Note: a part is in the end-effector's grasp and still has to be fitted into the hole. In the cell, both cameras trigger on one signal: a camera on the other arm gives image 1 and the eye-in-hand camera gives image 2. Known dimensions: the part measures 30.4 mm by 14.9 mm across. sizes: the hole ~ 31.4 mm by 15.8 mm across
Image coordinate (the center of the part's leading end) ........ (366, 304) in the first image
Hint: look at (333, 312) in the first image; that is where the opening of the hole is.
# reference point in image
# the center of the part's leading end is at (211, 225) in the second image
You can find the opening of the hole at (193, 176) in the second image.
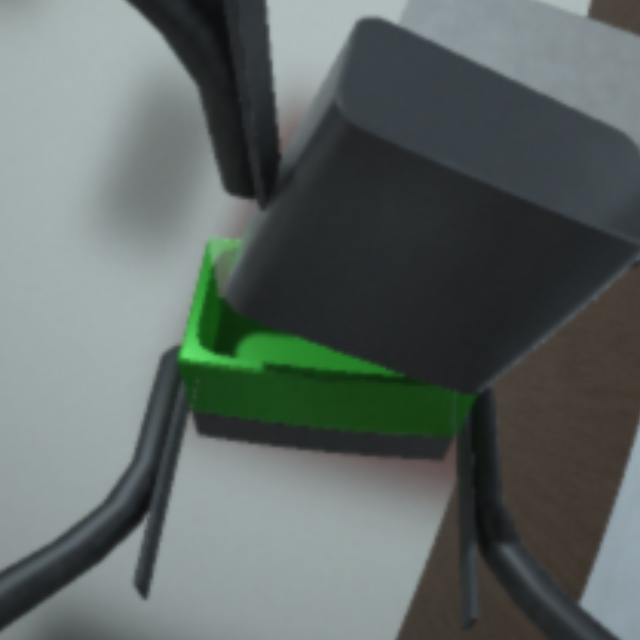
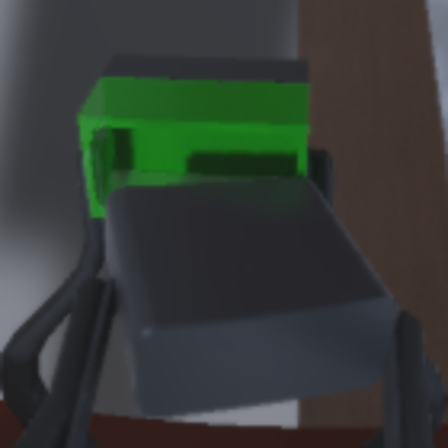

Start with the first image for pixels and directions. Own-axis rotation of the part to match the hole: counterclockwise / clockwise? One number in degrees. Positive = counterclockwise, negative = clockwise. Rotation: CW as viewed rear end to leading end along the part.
+6
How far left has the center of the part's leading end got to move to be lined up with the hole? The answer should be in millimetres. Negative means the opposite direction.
+3.6
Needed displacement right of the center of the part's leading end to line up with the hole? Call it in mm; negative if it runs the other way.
-3.6
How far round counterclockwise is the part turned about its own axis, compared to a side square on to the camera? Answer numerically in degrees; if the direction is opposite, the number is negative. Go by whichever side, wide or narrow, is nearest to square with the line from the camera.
+24
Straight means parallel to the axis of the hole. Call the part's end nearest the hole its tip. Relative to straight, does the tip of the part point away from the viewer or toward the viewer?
toward
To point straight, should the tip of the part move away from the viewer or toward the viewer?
away
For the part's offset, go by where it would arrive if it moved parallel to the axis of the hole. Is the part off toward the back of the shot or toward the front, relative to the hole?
Toward the front
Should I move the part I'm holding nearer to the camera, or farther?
I should move it farther.
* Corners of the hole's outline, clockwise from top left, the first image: (216, 244), (462, 270), (465, 379), (191, 351)
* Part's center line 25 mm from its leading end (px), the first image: (485, 161)
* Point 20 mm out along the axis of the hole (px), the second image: (172, 258)
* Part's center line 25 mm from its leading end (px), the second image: (259, 338)
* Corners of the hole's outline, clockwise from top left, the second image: (87, 125), (298, 134), (297, 222), (98, 212)
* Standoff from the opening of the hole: 7.7 mm
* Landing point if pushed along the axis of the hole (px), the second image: (216, 195)
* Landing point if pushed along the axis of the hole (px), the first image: (361, 338)
